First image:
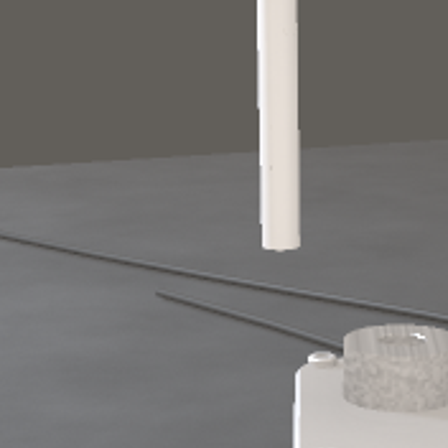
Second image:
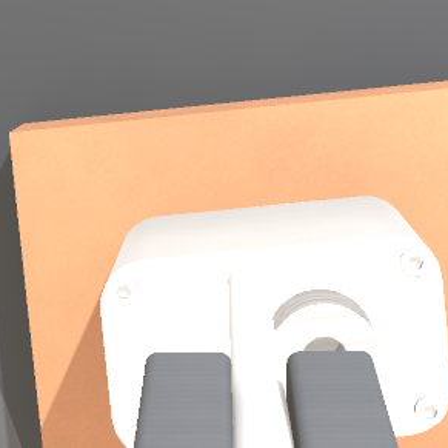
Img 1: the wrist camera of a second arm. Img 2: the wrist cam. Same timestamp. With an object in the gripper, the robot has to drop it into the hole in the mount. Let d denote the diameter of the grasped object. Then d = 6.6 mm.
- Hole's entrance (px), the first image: (401, 339)

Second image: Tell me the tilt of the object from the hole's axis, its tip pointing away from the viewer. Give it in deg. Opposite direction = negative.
0
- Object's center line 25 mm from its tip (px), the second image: (251, 323)
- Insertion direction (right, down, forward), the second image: [0.01, -0.03, 1.00]
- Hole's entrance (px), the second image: (325, 360)
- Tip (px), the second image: (247, 280)
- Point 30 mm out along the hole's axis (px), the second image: (341, 420)

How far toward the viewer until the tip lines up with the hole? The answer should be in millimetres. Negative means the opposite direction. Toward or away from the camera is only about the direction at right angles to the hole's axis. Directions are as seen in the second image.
-23

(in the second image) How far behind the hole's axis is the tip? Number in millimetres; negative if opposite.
-23
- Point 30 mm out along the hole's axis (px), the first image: (404, 177)
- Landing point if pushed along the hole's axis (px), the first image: (282, 360)
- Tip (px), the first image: (280, 246)
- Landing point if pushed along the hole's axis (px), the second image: (244, 253)
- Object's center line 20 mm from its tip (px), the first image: (278, 127)

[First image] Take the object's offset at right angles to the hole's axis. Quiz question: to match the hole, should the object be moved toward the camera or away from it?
Away from it

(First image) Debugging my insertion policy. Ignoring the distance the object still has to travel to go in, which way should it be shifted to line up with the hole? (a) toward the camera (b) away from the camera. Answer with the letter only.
b
